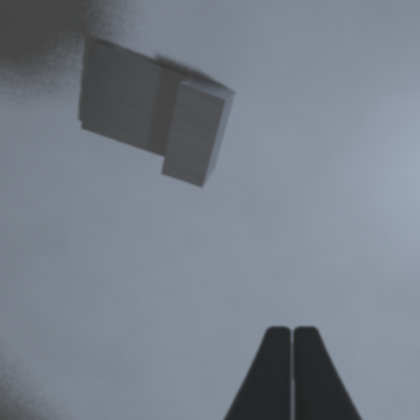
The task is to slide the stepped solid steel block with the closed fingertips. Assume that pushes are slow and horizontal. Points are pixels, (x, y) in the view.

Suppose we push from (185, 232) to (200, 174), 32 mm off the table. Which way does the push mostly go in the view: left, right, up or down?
up

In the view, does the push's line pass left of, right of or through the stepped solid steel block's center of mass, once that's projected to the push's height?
Right of it

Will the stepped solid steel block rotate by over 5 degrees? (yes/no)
yes
